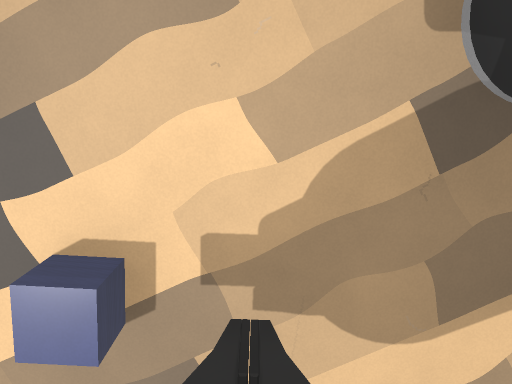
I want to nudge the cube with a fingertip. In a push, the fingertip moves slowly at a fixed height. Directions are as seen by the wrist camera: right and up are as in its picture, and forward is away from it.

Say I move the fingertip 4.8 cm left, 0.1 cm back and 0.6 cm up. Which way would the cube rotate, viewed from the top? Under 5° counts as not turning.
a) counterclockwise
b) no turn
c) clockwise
b

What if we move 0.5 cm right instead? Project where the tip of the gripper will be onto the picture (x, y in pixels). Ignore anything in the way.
(266, 329)

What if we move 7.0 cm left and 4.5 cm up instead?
(18, 182)
